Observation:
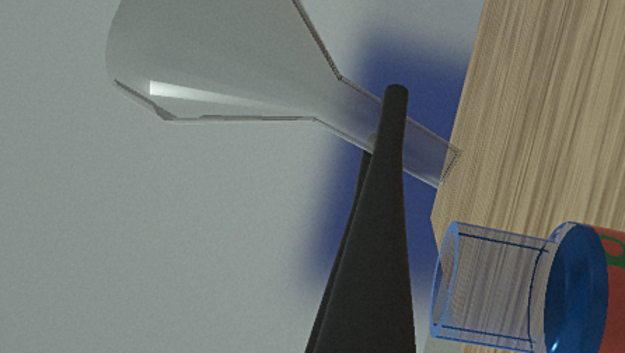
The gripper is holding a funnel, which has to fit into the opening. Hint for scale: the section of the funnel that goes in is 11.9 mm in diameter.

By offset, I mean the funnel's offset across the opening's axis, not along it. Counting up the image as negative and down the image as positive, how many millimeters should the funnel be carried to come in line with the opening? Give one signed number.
+22.2 mm

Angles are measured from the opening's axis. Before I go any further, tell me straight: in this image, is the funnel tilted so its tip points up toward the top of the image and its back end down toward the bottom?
No

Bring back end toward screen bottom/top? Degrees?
Toward screen bottom, 19°

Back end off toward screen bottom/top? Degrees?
Toward screen top, 19°

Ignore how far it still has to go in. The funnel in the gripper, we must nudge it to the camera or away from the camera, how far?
Away from the camera, 4.9 mm.

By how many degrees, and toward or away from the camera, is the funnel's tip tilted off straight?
8 degrees, toward the camera.

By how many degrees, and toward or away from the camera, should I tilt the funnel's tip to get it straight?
8 degrees, away from the camera.

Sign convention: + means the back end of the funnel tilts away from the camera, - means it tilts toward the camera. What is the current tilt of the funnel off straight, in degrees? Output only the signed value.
+8
